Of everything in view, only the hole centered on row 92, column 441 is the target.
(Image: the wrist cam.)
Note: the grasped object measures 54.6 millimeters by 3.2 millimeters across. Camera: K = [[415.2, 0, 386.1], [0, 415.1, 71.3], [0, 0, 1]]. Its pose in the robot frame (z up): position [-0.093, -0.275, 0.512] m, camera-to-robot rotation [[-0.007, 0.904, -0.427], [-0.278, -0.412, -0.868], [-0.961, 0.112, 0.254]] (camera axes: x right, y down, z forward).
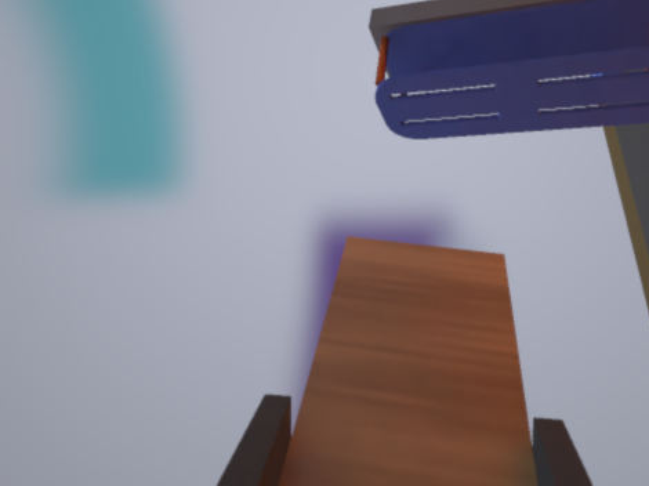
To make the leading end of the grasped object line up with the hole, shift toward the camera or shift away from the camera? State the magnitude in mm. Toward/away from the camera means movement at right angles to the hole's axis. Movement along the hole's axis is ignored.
away, 21.8 mm

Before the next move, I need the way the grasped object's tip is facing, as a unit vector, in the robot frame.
[-0.77, -0.63, 0.05]

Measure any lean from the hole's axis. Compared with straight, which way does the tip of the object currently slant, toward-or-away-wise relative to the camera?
Away from the camera

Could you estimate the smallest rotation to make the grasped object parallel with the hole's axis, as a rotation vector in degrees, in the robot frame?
[1, -3, -23]

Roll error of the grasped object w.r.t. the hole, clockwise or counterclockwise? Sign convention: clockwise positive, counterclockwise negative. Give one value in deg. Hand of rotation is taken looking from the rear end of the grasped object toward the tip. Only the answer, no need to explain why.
13

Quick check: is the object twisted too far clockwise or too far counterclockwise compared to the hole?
clockwise

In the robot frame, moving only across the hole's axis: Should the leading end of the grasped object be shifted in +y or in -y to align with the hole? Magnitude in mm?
-y, 21.7 mm

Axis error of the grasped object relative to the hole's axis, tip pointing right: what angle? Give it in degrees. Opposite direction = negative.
1

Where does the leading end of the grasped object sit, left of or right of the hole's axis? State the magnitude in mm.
left, 6.4 mm

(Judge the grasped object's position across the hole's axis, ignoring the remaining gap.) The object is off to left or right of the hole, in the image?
Left
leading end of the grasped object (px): (424, 247)
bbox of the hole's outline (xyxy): [389, 85, 495, 100]
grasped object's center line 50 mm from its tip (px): (412, 414)
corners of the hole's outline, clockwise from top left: (389, 95), (494, 85), (495, 89), (391, 100)
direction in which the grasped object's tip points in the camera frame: [0.13, -0.43, 0.89]
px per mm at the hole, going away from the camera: 1.2
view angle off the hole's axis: 51°
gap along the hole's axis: 87.4 mm
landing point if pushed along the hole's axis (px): (429, 64)
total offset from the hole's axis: 22.7 mm
